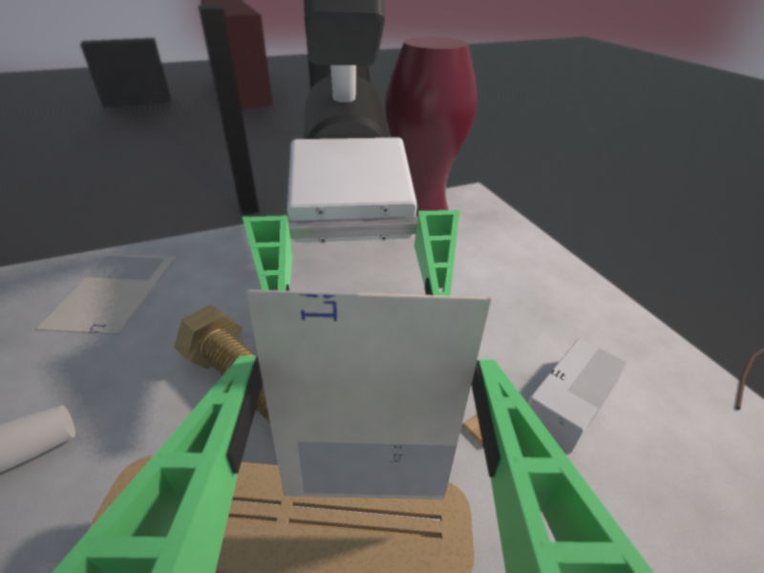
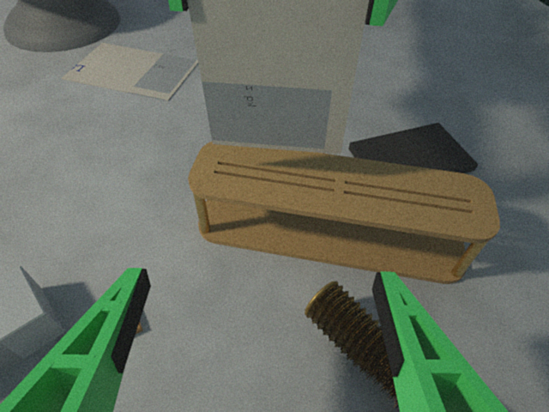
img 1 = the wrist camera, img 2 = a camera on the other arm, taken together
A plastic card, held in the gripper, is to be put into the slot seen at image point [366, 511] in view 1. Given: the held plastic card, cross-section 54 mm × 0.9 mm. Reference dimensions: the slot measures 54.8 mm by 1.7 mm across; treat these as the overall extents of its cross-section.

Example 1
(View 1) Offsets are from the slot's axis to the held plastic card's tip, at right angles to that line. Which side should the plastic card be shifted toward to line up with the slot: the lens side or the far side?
the far side
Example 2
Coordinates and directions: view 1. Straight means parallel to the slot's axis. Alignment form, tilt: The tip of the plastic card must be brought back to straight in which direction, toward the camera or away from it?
The tip must be brought back 2° away from the camera.
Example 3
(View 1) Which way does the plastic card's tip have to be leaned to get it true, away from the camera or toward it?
Away
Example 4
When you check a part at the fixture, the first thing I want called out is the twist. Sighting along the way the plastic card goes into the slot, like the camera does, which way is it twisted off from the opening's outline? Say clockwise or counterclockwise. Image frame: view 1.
counterclockwise
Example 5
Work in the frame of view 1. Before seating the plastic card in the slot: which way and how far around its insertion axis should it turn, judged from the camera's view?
clockwise 4°
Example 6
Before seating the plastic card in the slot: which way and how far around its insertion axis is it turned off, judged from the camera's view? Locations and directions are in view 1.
counterclockwise 4°
